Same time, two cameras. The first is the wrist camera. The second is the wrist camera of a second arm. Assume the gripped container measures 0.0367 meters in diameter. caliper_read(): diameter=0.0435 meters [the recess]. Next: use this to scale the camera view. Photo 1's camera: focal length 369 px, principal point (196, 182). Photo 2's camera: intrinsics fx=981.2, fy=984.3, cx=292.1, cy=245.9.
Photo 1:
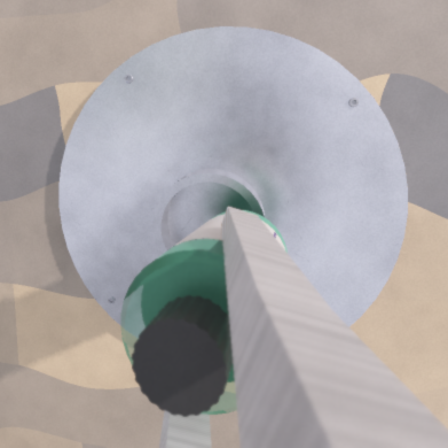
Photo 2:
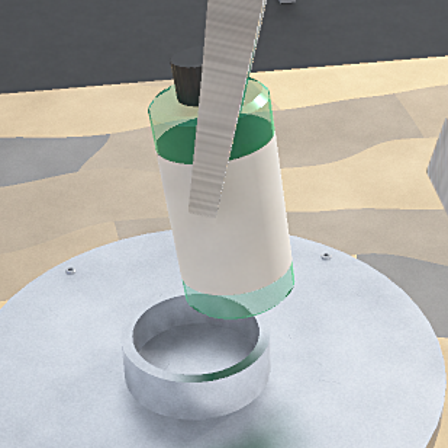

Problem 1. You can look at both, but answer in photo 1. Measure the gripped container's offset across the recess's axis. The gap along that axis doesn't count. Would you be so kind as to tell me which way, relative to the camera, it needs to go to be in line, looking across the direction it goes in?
Toward the camera
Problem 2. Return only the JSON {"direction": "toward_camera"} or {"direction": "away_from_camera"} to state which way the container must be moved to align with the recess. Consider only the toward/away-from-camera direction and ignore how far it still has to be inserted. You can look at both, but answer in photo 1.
{"direction": "toward_camera"}
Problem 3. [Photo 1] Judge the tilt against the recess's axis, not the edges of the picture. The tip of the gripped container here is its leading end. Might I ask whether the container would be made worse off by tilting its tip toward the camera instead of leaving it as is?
No
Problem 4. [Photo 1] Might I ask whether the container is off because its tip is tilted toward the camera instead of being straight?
No
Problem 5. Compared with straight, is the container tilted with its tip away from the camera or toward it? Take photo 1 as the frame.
It's tilted with its tip away from the camera.
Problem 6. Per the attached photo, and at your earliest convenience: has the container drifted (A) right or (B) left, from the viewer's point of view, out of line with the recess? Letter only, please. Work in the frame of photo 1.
A
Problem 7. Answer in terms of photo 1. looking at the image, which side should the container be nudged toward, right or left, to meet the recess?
left
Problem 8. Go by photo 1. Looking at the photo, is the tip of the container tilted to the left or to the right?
To the right.
